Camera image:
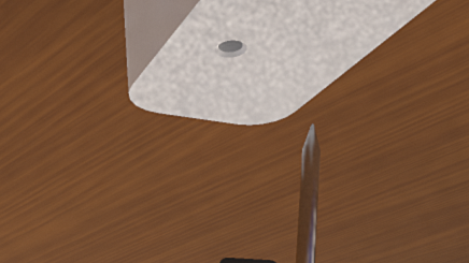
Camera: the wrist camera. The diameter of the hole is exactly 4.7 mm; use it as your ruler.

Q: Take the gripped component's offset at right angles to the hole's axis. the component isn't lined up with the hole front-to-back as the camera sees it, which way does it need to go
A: forward, toward the camera
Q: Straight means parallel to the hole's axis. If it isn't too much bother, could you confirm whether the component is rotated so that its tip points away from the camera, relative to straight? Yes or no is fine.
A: No
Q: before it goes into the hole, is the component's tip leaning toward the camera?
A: yes
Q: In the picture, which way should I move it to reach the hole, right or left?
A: left
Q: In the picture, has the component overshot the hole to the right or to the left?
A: It has overshot to the right.
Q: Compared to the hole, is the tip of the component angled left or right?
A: Right.
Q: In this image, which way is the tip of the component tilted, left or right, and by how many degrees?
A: Right, 12 degrees
